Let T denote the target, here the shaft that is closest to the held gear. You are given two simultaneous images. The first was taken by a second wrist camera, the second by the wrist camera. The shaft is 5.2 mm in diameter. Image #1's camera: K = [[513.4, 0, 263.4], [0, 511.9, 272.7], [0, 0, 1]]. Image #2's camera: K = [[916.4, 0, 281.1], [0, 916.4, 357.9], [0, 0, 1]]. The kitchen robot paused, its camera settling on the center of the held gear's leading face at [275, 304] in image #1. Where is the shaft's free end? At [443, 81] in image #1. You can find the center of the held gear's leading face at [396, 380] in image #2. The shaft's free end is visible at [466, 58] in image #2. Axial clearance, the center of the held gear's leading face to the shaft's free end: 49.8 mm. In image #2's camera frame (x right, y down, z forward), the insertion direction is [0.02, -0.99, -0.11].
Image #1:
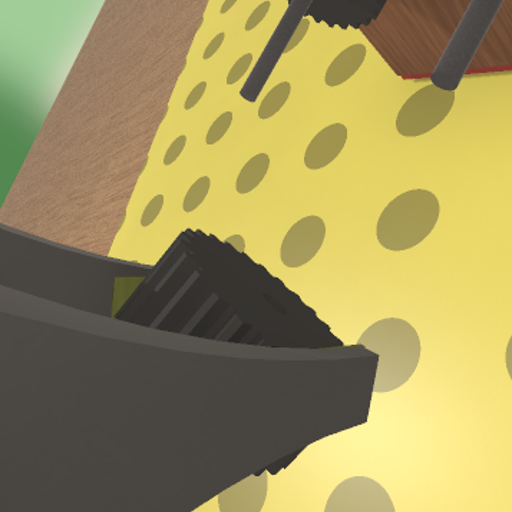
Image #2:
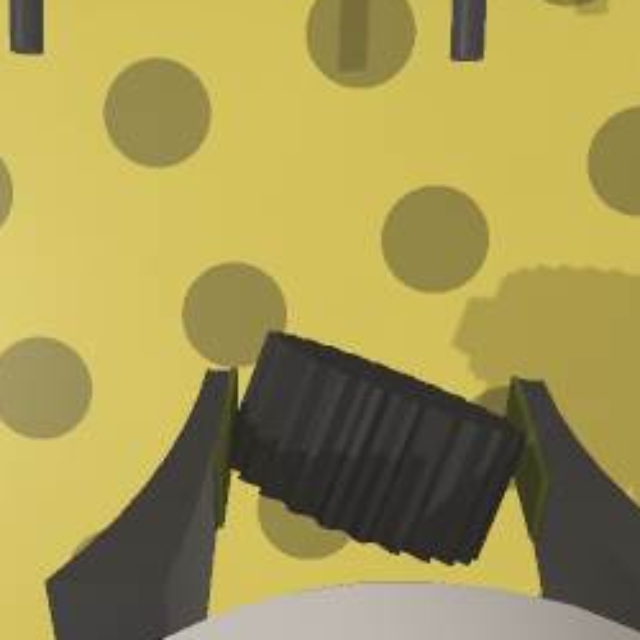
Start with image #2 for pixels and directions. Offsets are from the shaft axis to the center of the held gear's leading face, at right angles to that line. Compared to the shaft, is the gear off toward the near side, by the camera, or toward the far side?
Toward the near side, 3 mm.
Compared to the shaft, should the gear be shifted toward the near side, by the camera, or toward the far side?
Toward the far side, 3 mm.
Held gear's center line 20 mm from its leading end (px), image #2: [350, 497]
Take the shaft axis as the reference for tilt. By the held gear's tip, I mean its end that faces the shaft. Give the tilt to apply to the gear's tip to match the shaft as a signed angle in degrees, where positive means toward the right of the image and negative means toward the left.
-19°
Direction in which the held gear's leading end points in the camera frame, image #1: [0.64, -0.74, -0.20]
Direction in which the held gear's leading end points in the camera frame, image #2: [0.36, -0.93, -0.11]
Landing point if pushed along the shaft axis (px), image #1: [399, 77]
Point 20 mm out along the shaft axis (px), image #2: [461, 190]
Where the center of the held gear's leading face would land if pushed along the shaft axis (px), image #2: [408, 54]
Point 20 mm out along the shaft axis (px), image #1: [392, 176]
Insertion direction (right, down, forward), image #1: [0.48, -0.87, 0.07]
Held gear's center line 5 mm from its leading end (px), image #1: [258, 323]
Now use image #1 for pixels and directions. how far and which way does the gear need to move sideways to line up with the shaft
8 mm right
